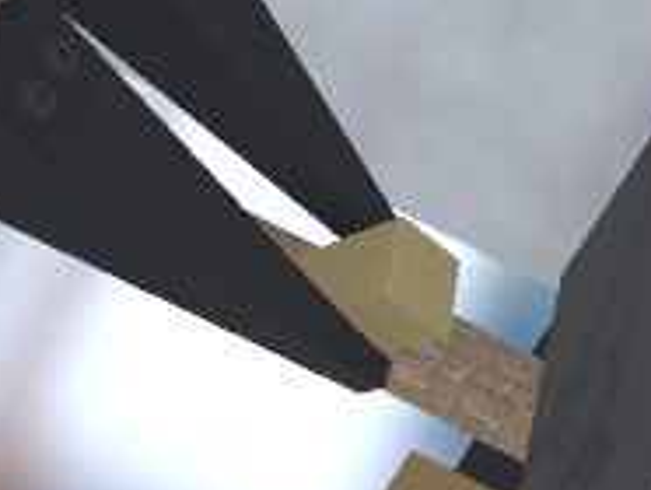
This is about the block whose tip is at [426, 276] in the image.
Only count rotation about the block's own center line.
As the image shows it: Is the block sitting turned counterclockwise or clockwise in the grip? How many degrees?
Counterclockwise, 7.5 degrees
